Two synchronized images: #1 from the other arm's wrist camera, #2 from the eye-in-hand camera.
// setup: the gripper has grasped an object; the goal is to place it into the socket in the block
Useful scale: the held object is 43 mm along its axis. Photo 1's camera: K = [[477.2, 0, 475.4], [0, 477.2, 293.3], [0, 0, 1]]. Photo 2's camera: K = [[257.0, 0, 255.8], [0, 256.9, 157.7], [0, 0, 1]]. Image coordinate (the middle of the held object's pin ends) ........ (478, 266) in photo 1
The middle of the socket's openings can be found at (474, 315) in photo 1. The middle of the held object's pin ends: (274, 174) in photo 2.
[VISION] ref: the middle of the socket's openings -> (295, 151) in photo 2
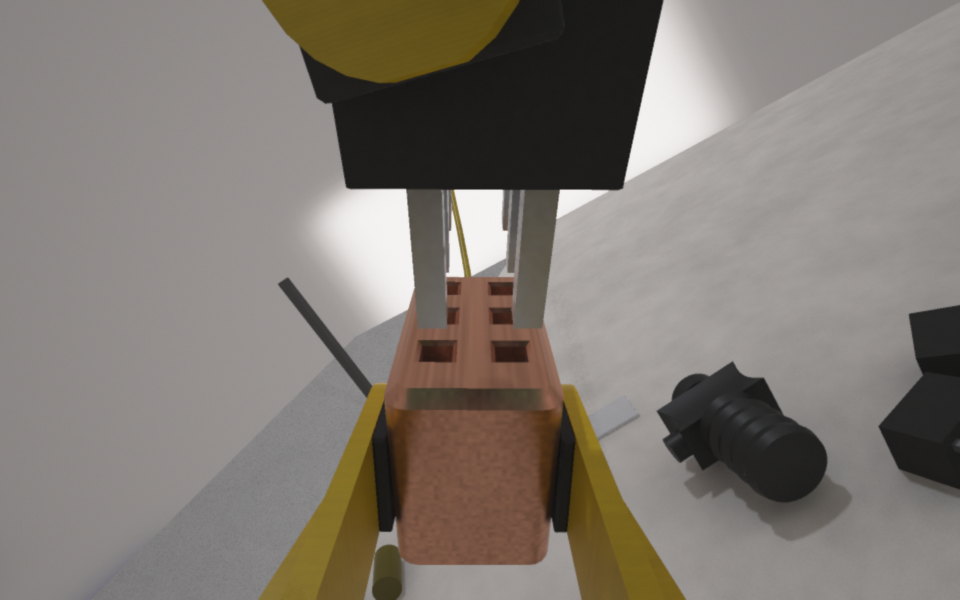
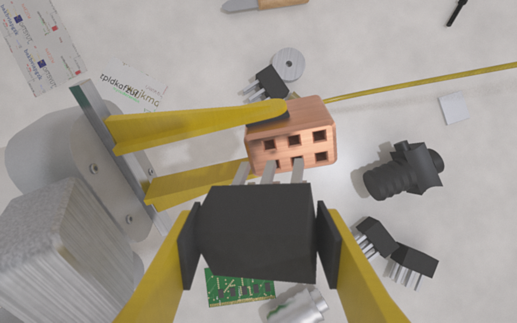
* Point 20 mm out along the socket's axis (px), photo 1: (474, 208)
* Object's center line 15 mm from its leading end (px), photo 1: (479, 169)
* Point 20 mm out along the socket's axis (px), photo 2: (301, 176)
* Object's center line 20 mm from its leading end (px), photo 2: (266, 206)
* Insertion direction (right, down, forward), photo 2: [0.01, -0.55, 0.83]
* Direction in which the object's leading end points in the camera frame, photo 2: [0.22, -0.58, 0.78]
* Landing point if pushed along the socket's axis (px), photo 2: (273, 156)
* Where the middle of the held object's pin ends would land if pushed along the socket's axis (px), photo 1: (477, 348)
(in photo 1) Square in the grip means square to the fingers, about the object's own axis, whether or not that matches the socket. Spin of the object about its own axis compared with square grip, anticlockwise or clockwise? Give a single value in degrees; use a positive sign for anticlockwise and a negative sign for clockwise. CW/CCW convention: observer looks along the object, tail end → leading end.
13
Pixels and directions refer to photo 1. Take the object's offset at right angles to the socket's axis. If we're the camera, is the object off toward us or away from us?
toward us
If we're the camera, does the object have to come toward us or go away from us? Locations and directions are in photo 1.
away from us
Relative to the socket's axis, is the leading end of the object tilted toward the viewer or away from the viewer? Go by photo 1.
Away
